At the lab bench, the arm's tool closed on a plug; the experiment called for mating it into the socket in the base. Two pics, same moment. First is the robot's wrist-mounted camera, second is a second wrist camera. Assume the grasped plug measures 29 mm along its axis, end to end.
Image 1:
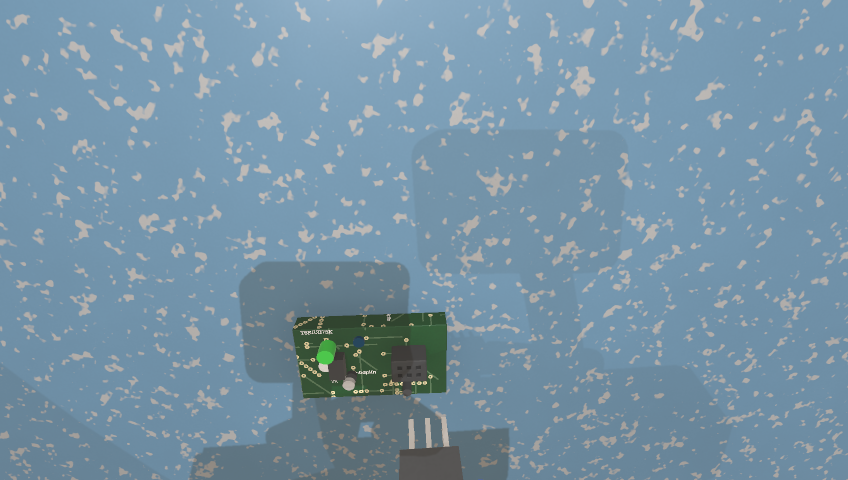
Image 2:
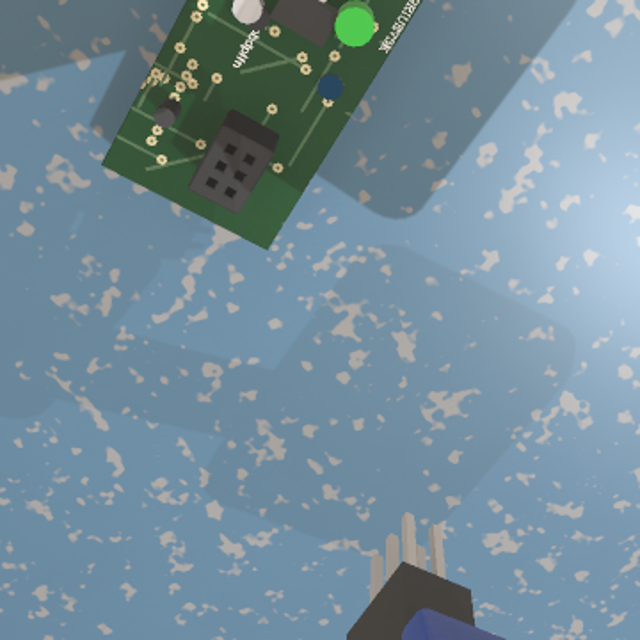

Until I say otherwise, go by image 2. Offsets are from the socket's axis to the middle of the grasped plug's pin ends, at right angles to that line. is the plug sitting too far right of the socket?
yes
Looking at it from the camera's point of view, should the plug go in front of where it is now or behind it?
front
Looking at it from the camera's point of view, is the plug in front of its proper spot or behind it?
behind
